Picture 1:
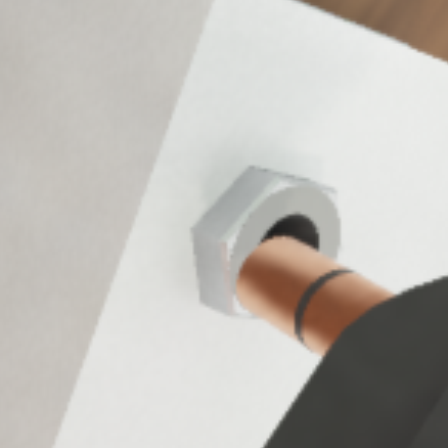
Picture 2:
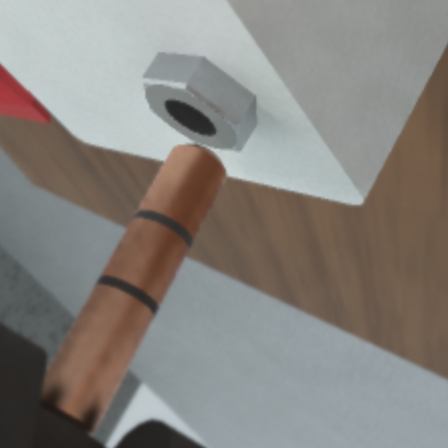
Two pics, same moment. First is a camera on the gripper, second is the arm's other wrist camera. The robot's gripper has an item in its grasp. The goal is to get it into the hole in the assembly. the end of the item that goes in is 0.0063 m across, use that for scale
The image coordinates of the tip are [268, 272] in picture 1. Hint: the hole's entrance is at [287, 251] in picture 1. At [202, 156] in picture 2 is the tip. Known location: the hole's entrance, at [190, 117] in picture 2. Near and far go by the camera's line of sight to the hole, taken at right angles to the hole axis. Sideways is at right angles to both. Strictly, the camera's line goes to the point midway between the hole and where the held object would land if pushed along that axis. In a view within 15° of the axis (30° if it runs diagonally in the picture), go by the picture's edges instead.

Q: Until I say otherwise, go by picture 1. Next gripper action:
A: Tilt the item's rear end 5° toward the top of the picture and 7° away from the viewer, pivoting on its tip. Shift the item 2.1 mm toward the top of the picture and 5.8 mm away from the viewer. Then slide it straight in.
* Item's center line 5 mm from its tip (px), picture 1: [303, 292]
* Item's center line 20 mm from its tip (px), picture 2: [111, 326]
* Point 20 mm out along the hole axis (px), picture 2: [94, 270]
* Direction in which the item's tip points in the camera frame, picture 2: [0.44, -0.79, 0.43]
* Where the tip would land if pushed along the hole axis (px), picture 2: [226, 118]
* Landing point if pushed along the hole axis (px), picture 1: [227, 255]

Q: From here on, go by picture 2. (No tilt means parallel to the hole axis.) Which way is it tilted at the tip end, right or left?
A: left

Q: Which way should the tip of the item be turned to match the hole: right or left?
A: Right
